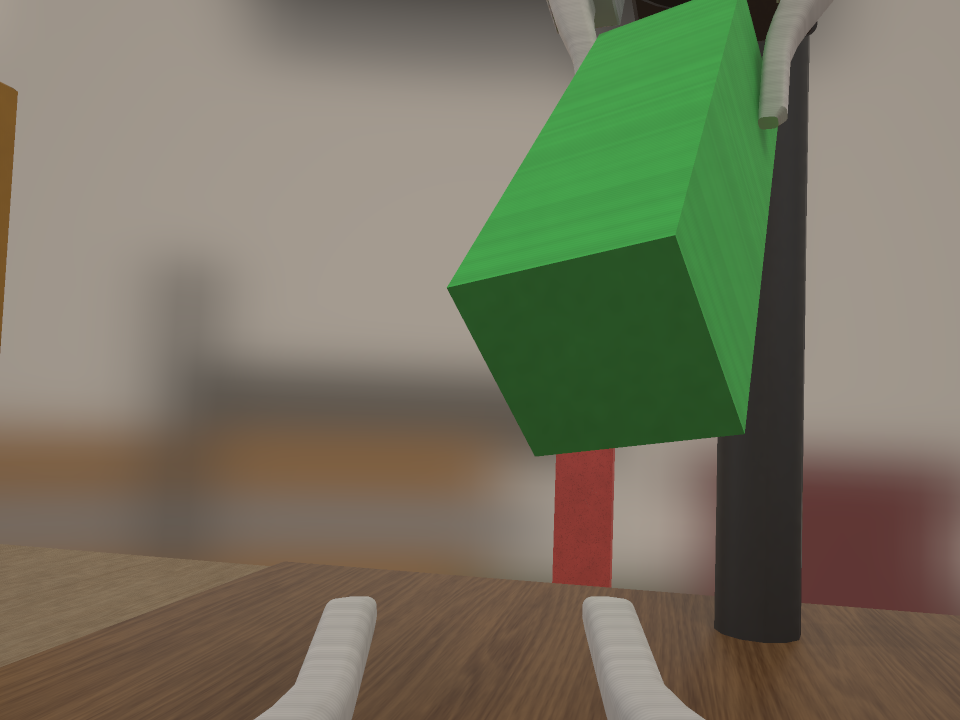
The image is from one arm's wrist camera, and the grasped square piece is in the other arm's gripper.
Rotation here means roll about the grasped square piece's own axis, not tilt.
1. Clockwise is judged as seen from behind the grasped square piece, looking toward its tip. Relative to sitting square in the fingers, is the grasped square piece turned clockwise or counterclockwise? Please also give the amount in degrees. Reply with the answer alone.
Clockwise, 12 deg

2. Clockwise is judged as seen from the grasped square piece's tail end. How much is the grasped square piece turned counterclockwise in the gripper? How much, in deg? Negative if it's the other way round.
-12

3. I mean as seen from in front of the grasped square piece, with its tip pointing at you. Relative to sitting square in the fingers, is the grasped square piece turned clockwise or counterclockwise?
Counterclockwise

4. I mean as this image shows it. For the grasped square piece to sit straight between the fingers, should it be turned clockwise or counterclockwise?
Clockwise
